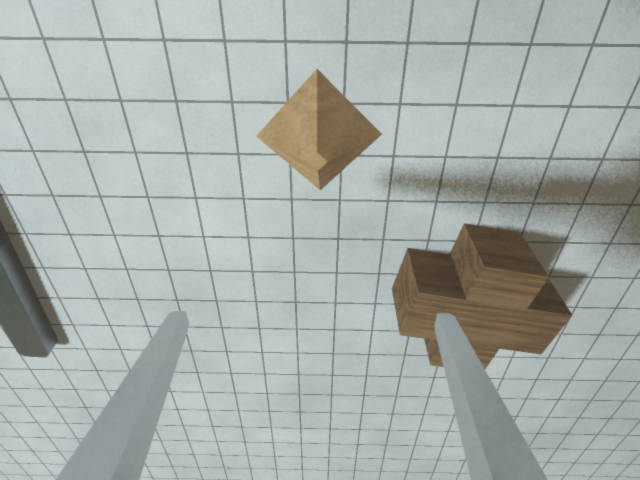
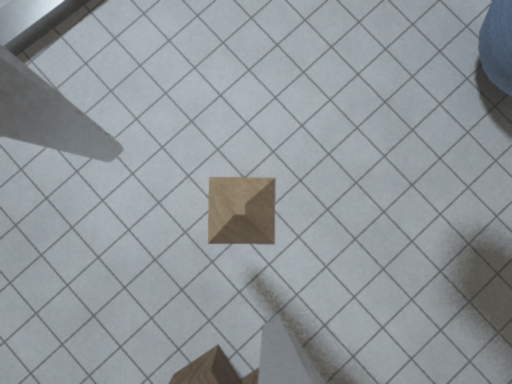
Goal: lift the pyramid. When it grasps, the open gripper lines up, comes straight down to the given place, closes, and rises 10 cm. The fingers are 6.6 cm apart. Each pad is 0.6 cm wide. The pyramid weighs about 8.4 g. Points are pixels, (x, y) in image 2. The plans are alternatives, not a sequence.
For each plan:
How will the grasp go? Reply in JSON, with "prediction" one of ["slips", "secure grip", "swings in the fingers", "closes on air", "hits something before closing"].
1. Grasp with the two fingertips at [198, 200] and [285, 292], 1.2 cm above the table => {"prediction": "slips"}
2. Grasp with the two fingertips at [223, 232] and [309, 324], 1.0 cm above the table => {"prediction": "hits something before closing"}
